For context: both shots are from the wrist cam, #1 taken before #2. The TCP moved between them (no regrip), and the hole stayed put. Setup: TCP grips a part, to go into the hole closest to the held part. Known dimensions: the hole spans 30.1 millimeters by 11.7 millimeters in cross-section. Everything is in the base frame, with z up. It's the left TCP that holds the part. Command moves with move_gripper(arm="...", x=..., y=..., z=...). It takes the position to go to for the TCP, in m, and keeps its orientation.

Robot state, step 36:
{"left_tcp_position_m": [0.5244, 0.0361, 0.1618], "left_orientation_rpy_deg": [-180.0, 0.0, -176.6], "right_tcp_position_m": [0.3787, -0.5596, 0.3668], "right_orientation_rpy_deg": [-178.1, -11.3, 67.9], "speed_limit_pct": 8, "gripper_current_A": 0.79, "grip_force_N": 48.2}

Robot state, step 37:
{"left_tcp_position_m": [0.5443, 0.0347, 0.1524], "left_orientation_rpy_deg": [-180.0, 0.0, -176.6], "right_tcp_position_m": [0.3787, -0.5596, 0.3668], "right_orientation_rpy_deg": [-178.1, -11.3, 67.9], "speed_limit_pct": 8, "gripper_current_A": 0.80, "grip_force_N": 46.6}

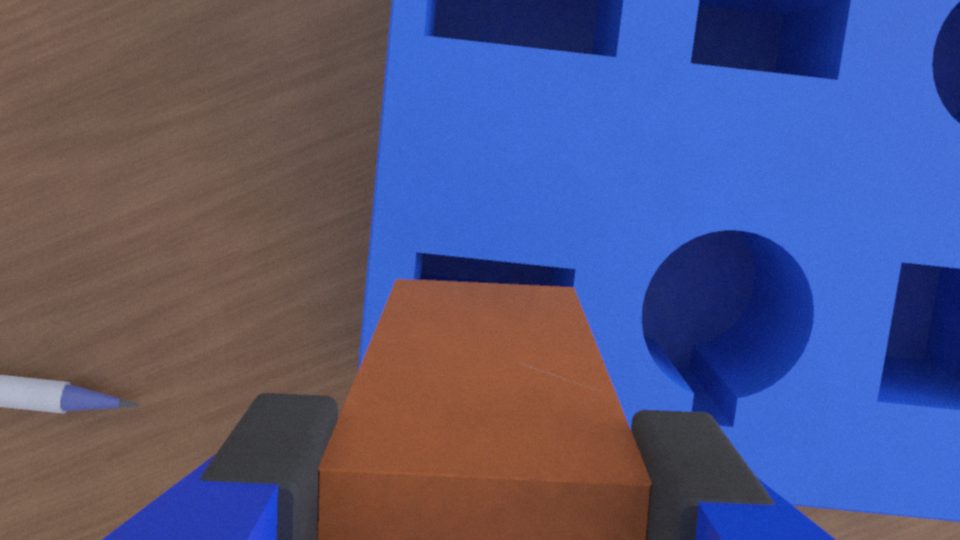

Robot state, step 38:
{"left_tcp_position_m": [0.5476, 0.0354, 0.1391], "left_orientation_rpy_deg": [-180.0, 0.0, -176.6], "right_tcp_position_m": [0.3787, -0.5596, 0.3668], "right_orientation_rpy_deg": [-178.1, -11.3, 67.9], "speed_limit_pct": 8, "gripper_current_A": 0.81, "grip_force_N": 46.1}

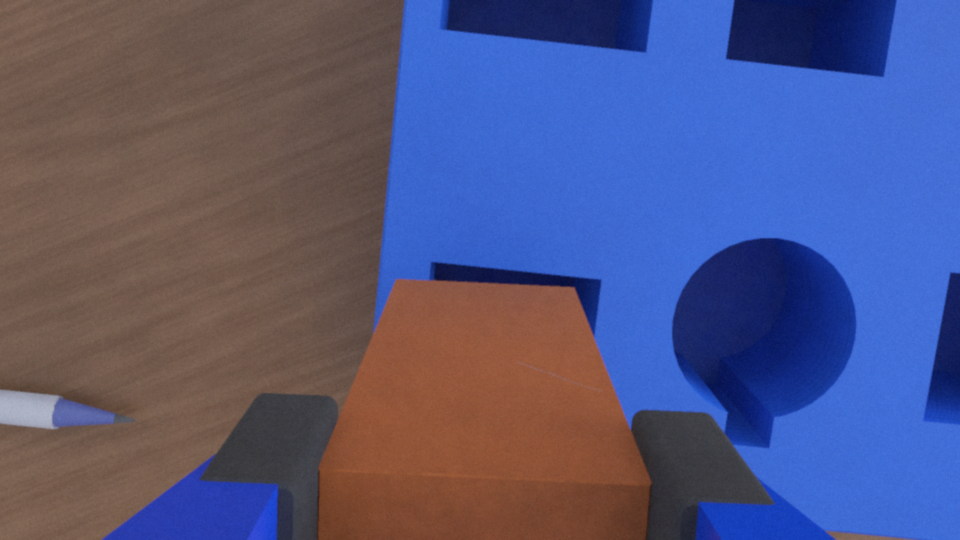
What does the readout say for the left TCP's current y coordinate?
0.0354 m

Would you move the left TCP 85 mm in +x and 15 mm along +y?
move_gripper(arm="left", x=0.6326, y=0.0504, z=0.1391)

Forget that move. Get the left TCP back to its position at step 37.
move_gripper(arm="left", x=0.5443, y=0.0347, z=0.1524)
